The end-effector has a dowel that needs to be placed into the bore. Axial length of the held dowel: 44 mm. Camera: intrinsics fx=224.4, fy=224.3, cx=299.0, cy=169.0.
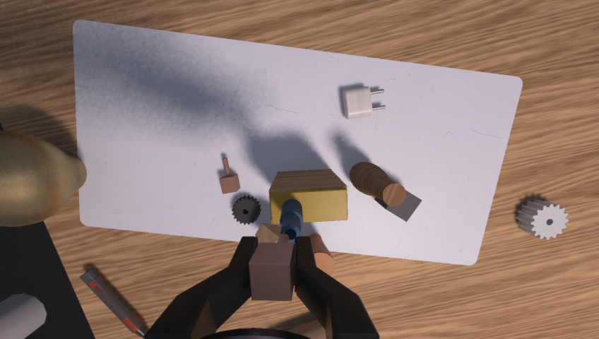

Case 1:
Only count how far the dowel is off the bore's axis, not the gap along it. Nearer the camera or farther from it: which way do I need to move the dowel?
Nearer the camera.
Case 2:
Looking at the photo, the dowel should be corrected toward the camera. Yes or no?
Yes
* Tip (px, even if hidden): (284, 237)
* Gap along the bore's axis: 1 mm
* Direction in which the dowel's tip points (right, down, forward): [0.08, -0.16, 0.98]
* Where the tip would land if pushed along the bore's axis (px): (284, 236)
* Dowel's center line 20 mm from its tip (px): (278, 254)
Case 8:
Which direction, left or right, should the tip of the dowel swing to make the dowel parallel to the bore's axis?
Left
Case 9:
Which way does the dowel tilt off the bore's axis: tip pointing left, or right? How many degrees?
5 degrees right
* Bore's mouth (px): (290, 234)
